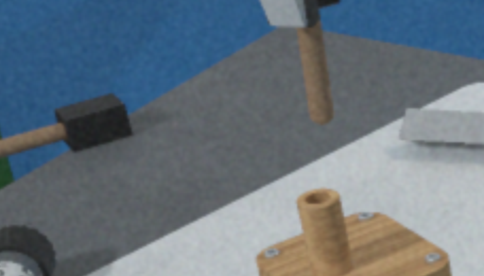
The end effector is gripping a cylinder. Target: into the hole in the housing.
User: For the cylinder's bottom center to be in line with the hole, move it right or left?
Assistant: Left
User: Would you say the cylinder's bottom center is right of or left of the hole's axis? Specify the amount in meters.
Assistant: 0.0051 m right
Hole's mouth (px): x=317, y=197
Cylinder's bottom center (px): x=323, y=123
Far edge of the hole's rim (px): x=316, y=191
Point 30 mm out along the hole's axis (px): x=297, y=95
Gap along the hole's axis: 0.0214 m
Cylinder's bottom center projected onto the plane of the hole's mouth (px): x=337, y=196
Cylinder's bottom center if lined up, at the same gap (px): x=303, y=125
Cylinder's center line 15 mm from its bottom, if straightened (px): x=313, y=71
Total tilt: 3.4 deg
